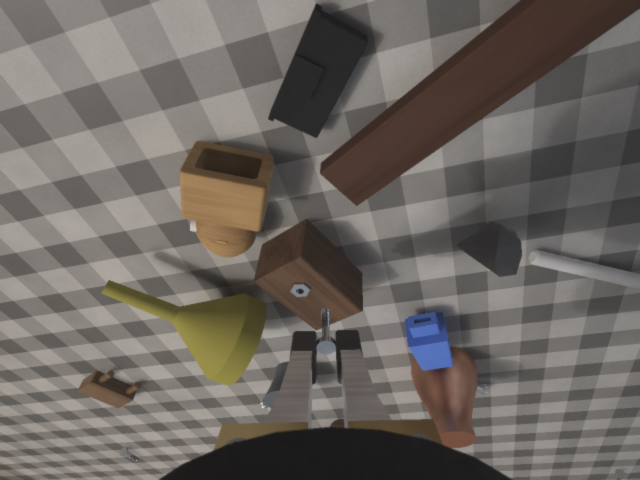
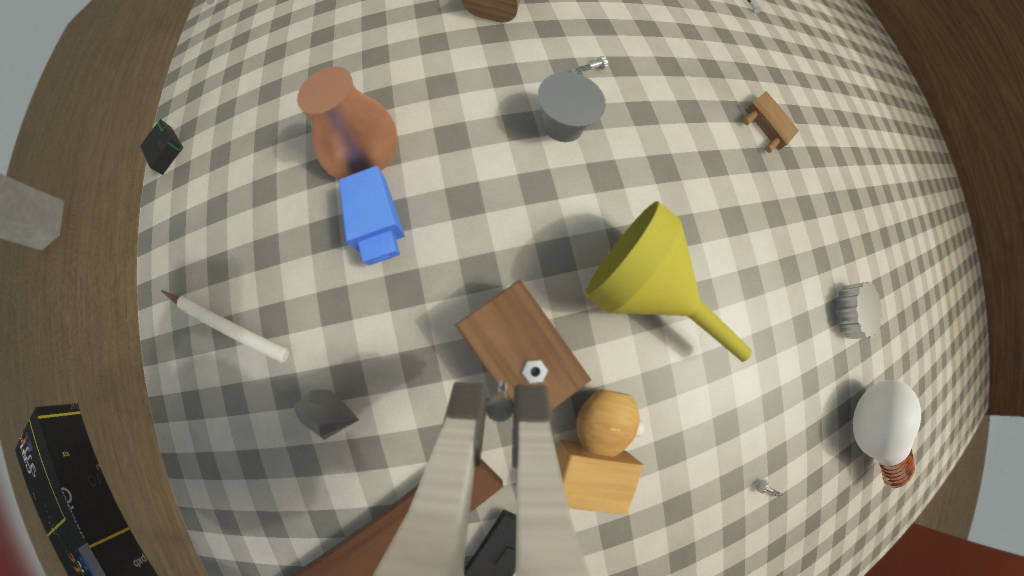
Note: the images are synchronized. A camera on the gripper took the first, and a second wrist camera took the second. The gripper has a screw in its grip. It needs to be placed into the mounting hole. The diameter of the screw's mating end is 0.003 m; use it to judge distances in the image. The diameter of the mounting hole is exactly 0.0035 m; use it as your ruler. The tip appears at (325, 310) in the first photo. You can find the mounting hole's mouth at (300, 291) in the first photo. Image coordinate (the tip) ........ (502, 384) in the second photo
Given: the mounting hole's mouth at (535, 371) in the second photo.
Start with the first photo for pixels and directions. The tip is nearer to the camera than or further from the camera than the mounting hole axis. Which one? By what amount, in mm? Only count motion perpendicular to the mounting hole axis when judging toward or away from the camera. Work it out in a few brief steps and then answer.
Tip at (325, 310), mounting hole at (300, 291)
Gap along the axis ≈ 12.0 mm
Pushed straight in, it lands at (326, 287)
Its miss has a component of 6.3 px nearer to the camera
Scale that way ≈ 1.54 px/mm
Offset = 6.3 / 1.54 = 4.1 mm
Answer: nearer, 4.1 mm

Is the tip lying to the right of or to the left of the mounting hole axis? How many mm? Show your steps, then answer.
Tip at (325, 310), mounting hole at (300, 291)
Gap along the axis ≈ 12.0 mm
Pushed straight in, it lands at (326, 287)
Its miss has a component of 26.2 px to the right
Scale that way ≈ 2.37 px/mm
Offset = 26.2 / 2.37 = 11.1 mm
Answer: right, 11.1 mm

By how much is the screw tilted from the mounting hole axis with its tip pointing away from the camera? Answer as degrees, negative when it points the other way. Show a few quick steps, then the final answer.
If it were straight, the screw would be seen about 53° from end-on
It's seen about 42° from end-on
Its rear end leans 53 - 42 = 11° nearer to the camera, so its tip points further from the camera
Answer: 11

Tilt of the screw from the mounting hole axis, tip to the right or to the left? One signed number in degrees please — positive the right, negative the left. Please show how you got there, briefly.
Tip at (325, 310)
10 mm back along its center line: (325, 328)
If it were straight, that would be at (324, 331)
The difference has a component of 1.3 px to the right
At about 2.64 px/mm, that's 1.3 / 2.64 = 0.5 mm
Its rear end leans asin(0.5 / 10) = 3° that way, so its tip points to the left
Answer: -3
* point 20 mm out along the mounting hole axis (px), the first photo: (295, 330)
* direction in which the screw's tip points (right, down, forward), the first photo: [-0.01, -0.53, 0.85]
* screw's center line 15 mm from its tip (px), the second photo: (500, 402)
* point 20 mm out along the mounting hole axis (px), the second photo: (544, 378)
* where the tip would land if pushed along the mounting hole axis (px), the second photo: (500, 380)
